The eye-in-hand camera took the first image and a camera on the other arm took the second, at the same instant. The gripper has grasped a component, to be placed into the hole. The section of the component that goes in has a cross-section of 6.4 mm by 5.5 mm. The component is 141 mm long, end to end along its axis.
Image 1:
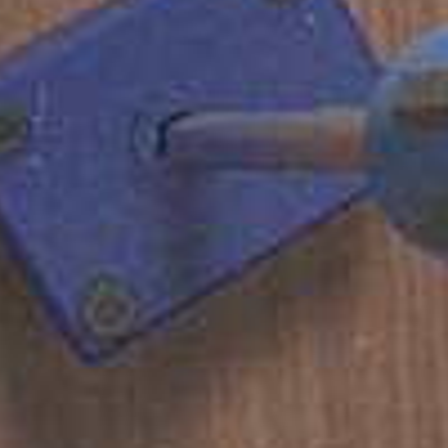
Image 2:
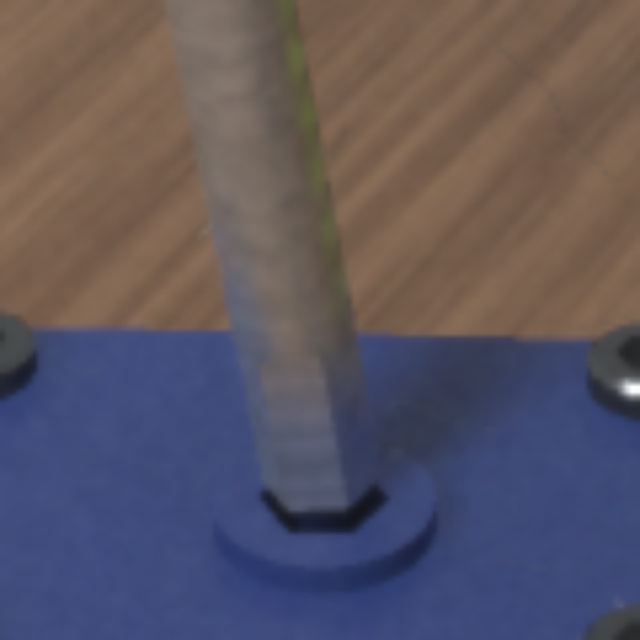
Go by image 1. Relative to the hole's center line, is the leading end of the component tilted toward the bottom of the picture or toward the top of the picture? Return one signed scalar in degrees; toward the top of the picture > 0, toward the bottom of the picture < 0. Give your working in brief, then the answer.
Leading end at (187, 142)
50 mm back along its center line: (348, 142)
If it were straight, that would be at (292, 179)
The difference has a component of 33.8 px toward the top of the picture
At about 10.57 px/mm, that's 33.8 / 10.57 = 3.2 mm
Its rear end leans asin(3.2 / 50) = 4° that way, so its leading end points toward the bottom of the picture
Answer: -4
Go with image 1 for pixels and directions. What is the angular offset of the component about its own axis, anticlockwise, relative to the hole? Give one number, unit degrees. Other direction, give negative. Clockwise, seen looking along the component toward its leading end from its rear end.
-1
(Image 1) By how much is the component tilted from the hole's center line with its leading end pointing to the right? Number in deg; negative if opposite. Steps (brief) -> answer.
Leading end at (187, 142)
50 mm back along its center line: (348, 142)
If it were straight, that would be at (292, 179)
The difference has a component of 58.0 px to the right
At about 10.44 px/mm, that's 58.0 / 10.44 = 5.6 mm
Its rear end leans asin(5.6 / 50) = 6° that way, so its leading end points to the left
Answer: -6
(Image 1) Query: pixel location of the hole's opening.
(183, 138)
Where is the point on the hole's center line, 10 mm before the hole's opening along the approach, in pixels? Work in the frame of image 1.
(200, 144)
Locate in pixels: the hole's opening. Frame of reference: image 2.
(323, 497)
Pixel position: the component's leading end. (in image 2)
(323, 483)
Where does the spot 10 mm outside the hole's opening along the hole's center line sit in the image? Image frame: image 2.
(318, 341)
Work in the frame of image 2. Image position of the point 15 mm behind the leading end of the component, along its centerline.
(277, 247)
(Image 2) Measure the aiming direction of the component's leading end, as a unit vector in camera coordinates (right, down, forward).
[0.18, 0.86, 0.48]
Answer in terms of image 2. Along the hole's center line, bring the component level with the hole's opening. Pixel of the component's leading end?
(324, 491)
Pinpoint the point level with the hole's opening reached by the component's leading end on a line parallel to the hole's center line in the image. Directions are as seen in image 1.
(186, 142)
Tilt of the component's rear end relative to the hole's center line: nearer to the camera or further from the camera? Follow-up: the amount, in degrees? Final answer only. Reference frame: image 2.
further, 1 degree
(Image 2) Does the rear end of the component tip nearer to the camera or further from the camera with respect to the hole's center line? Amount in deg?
further, 1 degree
